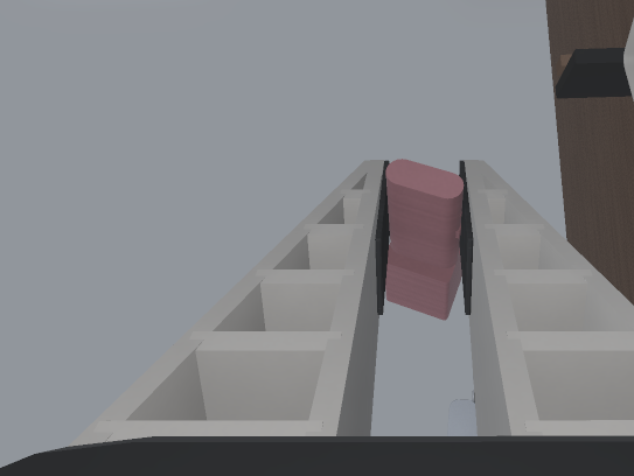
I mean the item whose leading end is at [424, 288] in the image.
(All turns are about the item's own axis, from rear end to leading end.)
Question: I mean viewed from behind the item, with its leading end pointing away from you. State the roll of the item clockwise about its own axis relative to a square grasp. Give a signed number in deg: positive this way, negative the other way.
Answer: +20
